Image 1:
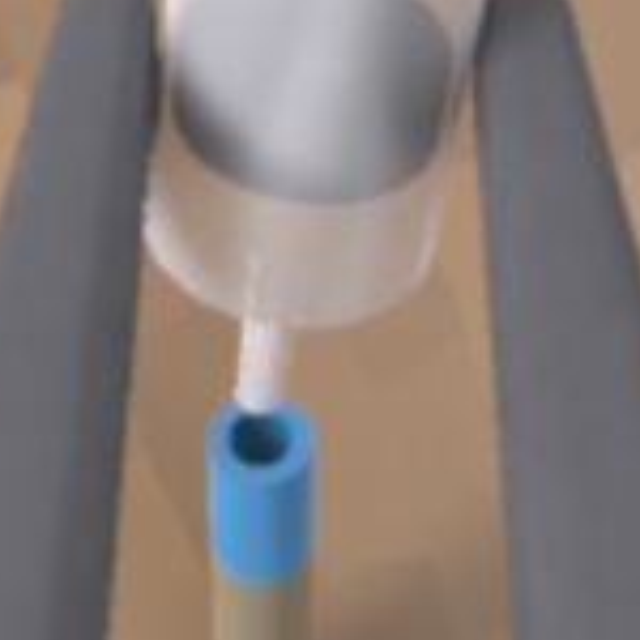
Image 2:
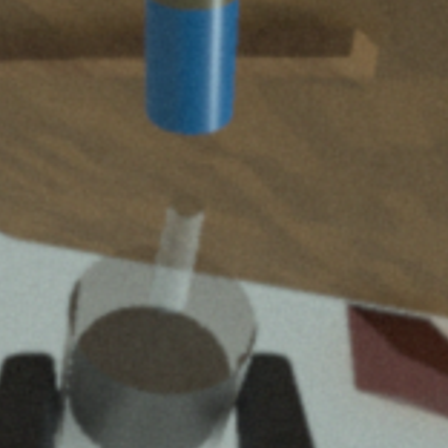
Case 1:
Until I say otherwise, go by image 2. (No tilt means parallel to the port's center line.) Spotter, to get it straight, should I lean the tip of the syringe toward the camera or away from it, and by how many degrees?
Away from the camera, 8°
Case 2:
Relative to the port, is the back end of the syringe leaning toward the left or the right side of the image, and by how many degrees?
Toward the left side, 8 degrees
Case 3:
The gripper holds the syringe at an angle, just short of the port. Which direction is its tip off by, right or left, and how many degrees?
Right, 8 degrees
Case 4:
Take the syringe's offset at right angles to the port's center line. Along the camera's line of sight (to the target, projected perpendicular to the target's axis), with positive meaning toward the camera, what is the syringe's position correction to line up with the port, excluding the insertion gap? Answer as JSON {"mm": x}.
{"mm": -2.9}
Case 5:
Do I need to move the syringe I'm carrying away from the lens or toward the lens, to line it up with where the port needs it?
I need to move it away from the lens.
